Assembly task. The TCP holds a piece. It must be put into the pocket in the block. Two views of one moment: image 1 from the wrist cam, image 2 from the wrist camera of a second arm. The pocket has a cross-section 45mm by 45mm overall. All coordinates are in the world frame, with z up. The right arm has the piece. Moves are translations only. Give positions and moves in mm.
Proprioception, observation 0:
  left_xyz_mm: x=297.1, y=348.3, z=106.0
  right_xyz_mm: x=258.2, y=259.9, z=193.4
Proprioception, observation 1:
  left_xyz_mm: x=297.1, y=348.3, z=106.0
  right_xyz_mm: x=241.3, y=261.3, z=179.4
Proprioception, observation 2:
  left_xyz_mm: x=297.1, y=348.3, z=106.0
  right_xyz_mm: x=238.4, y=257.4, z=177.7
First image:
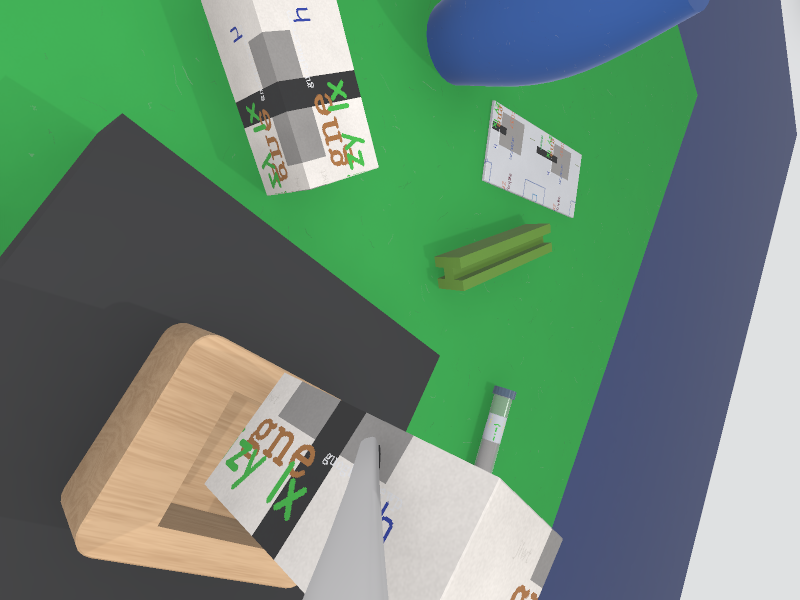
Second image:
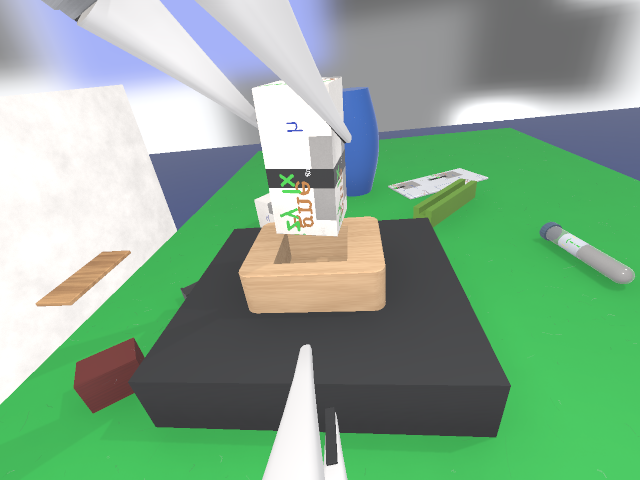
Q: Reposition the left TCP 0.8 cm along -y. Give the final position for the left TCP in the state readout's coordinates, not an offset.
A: x=297.1, y=340.3, z=106.0

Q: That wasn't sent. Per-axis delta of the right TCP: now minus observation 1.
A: x=-2.9, y=-3.9, z=-1.7

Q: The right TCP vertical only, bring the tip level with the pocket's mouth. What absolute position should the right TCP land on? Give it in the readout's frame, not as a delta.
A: x=238.4, y=257.4, z=166.9
